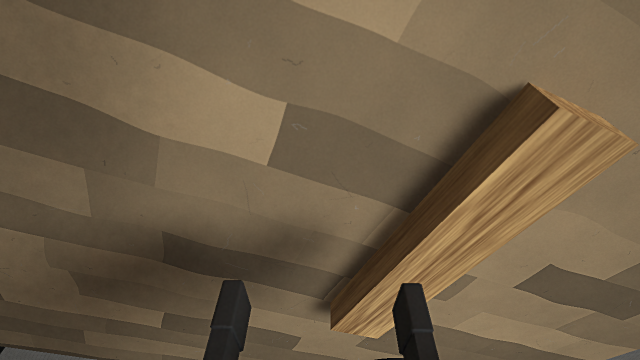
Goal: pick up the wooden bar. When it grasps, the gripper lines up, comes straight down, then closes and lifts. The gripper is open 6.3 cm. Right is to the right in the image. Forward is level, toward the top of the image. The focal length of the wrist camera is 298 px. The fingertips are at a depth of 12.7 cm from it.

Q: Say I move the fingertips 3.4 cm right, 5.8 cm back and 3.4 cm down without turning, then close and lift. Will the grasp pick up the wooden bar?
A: No.
